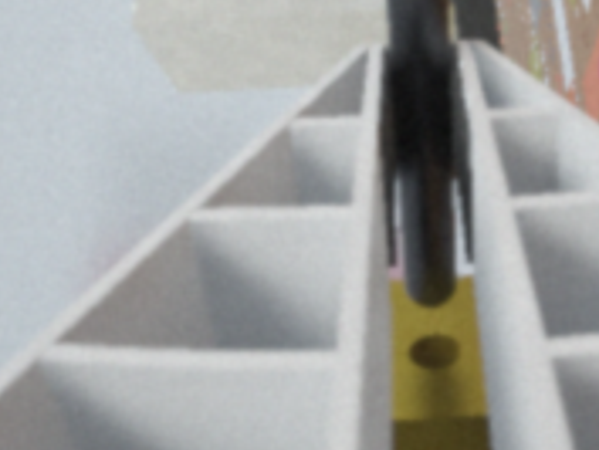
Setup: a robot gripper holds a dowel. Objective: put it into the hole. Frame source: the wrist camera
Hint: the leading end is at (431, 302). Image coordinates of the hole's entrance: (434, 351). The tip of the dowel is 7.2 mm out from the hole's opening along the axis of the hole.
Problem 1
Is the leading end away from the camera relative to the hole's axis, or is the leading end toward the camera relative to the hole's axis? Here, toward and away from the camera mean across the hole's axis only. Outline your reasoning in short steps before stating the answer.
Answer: Leading end at (431, 302), hole at (434, 351)
Gap along the axis ≈ 7.2 mm
Pushed straight in, it lands at (434, 337)
Its miss has a component of 14.0 px away from the camera
Scale that way ≈ 4.25 px/mm
Offset = 14.0 / 4.25 = 3.3 mm
Answer: away
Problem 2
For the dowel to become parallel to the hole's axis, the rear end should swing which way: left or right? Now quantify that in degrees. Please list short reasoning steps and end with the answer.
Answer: Leading end at (431, 302)
30 mm back along its center line: (423, 130)
If it were straight, that would be at (418, 127)
The difference has a component of 4.4 px right
At about 7.52 px/mm, that's 4.4 / 7.52 = 0.6 mm
Its rear end leans asin(0.6 / 30) = 1° that way, so its leading end points left
Answer: 1° left
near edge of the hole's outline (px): (436, 369)
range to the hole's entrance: 13.4 cm
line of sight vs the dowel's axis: 49°
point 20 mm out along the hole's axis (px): (426, 247)
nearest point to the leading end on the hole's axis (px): (432, 316)
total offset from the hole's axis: 3.3 mm
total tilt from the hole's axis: 2°
